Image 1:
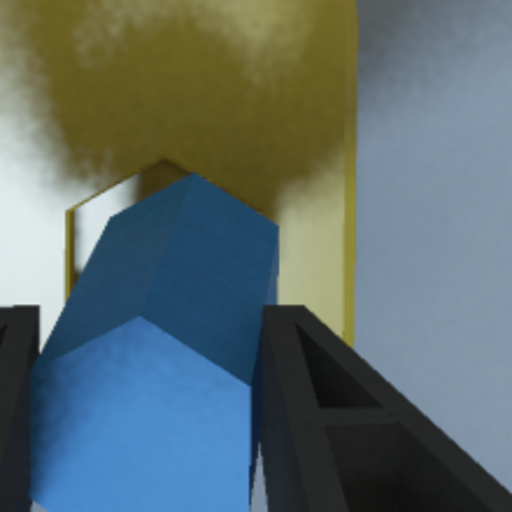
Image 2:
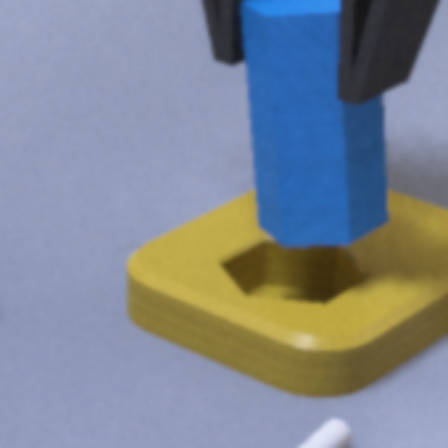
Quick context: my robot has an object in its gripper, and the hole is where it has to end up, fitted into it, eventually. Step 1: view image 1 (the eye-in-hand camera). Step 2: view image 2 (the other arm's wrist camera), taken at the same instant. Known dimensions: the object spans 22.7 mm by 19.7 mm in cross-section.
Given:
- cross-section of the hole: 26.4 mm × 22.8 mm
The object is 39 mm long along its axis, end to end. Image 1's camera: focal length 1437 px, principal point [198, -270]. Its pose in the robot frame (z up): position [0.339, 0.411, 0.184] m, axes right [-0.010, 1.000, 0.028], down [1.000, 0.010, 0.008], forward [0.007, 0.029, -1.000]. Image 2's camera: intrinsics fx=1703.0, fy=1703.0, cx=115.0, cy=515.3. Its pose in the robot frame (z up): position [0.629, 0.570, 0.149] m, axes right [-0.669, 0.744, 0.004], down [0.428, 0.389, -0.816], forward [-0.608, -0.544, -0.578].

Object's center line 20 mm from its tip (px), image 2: [316, 111]

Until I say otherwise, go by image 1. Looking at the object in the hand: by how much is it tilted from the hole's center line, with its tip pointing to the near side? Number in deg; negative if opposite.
0
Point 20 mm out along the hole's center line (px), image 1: [164, 339]
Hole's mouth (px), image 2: [293, 268]
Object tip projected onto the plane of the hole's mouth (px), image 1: [191, 243]
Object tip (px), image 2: [322, 224]

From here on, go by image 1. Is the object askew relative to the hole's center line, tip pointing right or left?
Right

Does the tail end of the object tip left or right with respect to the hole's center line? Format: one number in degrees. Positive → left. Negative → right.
9
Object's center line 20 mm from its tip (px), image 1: [168, 347]
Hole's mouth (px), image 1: [164, 268]
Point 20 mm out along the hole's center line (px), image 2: [301, 162]

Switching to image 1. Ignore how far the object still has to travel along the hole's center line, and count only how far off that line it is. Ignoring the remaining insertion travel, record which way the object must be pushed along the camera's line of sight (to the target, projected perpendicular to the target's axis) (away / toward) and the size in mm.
Away, 2.9 mm

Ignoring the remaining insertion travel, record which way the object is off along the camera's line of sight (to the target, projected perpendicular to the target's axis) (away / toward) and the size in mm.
Toward, 2.9 mm
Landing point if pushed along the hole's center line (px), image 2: [319, 268]
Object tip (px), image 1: [193, 270]
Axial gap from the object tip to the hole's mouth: 8.6 mm
